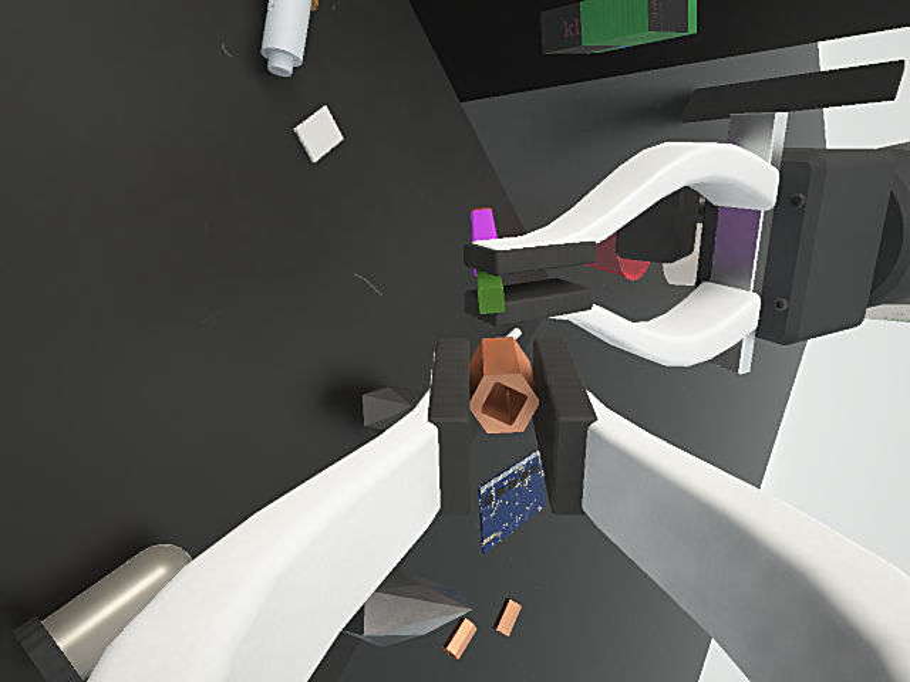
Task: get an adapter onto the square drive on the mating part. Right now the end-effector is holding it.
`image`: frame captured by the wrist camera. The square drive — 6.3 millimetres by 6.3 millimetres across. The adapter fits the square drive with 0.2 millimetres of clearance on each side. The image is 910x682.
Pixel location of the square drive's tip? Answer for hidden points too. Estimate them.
[491, 300]
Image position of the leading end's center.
[498, 362]
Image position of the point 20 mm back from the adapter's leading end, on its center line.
[503, 397]
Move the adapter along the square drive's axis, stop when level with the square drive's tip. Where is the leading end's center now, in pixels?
[494, 327]
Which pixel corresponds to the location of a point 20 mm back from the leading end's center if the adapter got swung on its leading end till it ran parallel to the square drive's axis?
[503, 404]
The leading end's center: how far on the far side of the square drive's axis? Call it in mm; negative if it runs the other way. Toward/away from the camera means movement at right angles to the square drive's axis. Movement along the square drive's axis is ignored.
+7.0
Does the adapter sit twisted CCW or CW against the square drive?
It sits twisted 32.0° CW.
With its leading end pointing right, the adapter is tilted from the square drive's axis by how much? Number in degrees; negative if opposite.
0.0
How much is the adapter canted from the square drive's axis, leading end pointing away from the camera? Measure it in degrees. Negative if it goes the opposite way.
+4.7
